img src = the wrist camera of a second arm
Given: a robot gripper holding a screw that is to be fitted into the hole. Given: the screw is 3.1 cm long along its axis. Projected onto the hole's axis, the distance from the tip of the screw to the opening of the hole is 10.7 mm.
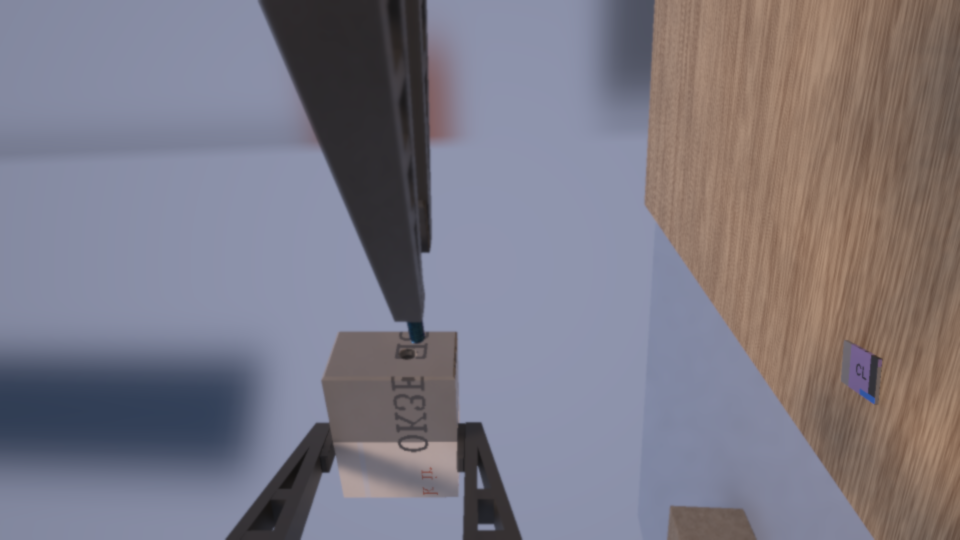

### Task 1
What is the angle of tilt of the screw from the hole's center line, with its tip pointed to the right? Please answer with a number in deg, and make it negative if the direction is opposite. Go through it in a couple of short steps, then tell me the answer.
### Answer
Tip at (417, 338)
10 mm back along its center line: (413, 312)
If it were straight, that would be at (415, 305)
The difference has a component of 2.5 px to the left
At about 4.21 px/mm, that's 2.5 / 4.21 = 0.6 mm
Its rear end leans asin(0.6 / 10) = 3° that way, so its tip points to the right
Answer: 3
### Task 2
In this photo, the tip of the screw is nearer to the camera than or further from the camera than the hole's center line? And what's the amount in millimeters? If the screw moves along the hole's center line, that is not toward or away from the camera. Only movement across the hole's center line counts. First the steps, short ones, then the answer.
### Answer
Tip at (417, 338), hole at (407, 353)
Gap along the axis ≈ 10.7 mm
Pushed straight in, it lands at (419, 370)
Its miss has a component of 17.8 px nearer to the camera
Scale that way ≈ 2.49 px/mm
Offset = 17.8 / 2.49 = 7.1 mm
Answer: 7.1 mm nearer
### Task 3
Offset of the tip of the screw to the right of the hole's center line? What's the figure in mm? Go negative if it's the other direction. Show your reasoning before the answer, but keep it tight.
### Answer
Tip at (417, 338), hole at (407, 353)
Gap along the axis ≈ 10.7 mm
Pushed straight in, it lands at (419, 370)
Its miss has a component of 10.6 px to the right
Scale that way ≈ 3.79 px/mm
Offset = 10.6 / 3.79 = 2.8 mm
Answer: 2.8
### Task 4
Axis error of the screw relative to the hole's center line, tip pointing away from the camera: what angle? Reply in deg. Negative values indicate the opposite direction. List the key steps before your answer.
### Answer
If it were straight, the screw would be seen about 52° from end-on
It's seen about 38° from end-on
Its rear end leans 52 - 38 = 14° nearer to the camera, so its tip points further from the camera
Answer: 14
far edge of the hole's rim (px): (407, 348)
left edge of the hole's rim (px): (399, 354)
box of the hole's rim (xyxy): [399, 348, 416, 359]
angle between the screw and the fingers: 0°
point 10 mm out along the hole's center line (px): (405, 324)
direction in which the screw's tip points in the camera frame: [0.02, 0.71, 0.71]
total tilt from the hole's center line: 14°
